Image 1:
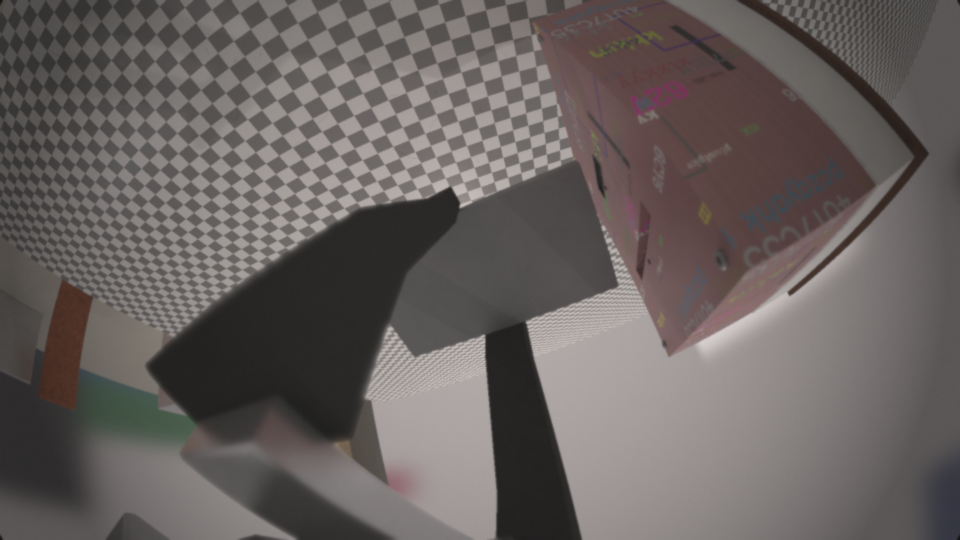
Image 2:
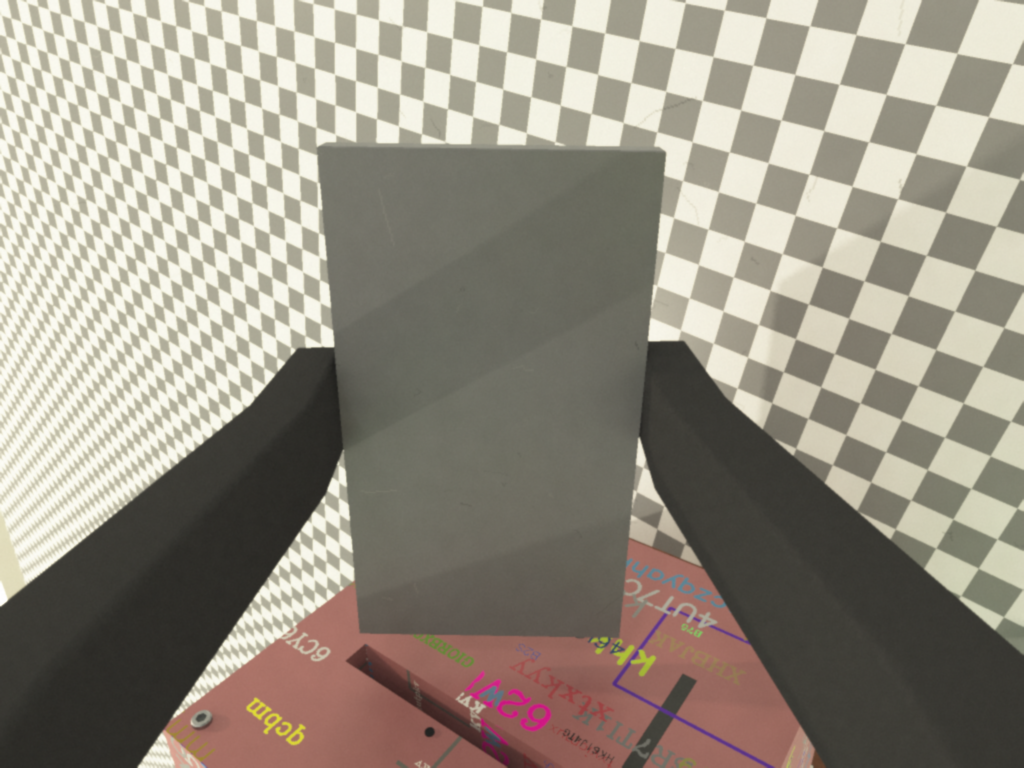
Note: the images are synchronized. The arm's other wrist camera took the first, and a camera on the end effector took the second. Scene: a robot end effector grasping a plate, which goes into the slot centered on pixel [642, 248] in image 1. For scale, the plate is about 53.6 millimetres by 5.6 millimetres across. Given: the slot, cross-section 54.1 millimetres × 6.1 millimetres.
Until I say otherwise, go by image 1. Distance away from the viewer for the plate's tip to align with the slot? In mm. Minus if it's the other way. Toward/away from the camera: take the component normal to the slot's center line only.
-7.6
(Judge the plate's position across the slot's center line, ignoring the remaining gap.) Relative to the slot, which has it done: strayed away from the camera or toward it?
away
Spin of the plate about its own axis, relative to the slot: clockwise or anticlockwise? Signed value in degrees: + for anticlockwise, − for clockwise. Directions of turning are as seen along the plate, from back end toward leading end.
36
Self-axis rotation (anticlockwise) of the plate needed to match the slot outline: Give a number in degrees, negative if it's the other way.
-36
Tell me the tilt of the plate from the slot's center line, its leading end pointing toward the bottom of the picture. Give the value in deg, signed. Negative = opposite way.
3
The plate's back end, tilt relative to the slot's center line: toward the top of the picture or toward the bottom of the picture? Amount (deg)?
3° up
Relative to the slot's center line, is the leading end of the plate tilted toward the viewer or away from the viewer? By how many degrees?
1° toward
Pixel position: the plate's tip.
(600, 226)
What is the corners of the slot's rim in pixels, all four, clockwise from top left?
(640, 199), (650, 215), (642, 281), (635, 269)
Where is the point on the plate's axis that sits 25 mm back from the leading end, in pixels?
(539, 250)
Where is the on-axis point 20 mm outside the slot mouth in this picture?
(592, 270)
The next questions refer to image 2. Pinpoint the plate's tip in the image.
(489, 626)
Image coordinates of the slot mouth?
(449, 712)
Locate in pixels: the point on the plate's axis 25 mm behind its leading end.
(490, 527)
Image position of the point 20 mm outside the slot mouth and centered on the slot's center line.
(442, 638)
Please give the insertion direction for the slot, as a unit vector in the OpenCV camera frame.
[0.02, 0.89, 0.45]
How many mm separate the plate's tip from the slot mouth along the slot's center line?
9.8 mm
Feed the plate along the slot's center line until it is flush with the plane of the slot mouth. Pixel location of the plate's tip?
(491, 660)
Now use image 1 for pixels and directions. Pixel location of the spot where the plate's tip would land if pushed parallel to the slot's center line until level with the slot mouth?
(622, 216)
